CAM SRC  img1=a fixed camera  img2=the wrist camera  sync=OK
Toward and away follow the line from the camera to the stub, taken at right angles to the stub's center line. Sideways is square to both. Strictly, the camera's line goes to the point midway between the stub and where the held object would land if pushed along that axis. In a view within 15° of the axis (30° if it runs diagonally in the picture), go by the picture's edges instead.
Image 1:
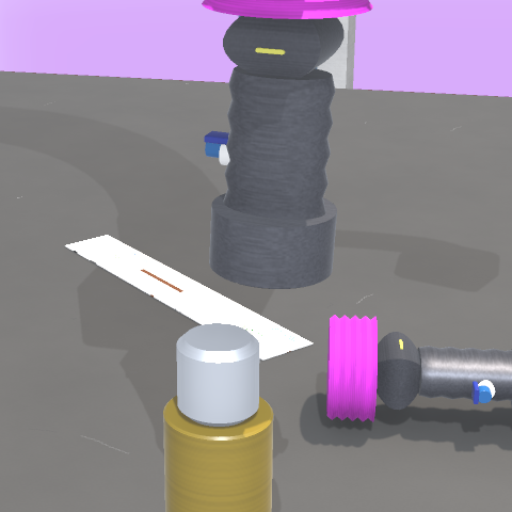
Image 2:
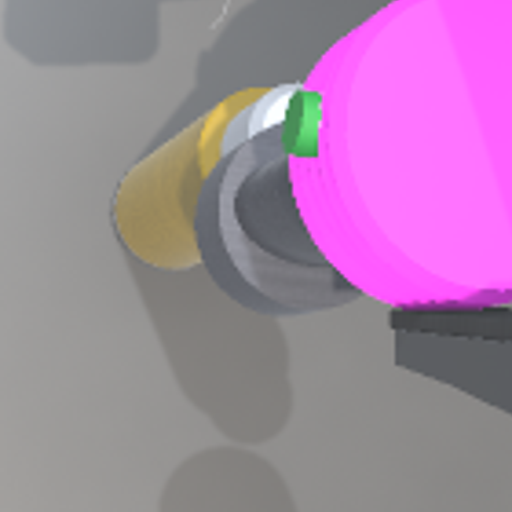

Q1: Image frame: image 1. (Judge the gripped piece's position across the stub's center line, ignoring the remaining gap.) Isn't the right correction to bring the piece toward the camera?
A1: Yes

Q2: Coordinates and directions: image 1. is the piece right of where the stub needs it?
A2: yes

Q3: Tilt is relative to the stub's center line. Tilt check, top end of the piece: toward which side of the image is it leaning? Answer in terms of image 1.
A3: Right

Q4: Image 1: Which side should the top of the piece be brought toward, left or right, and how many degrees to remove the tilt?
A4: Left, 2°

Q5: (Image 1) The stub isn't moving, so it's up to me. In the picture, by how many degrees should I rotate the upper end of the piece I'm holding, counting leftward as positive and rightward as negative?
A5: 2°
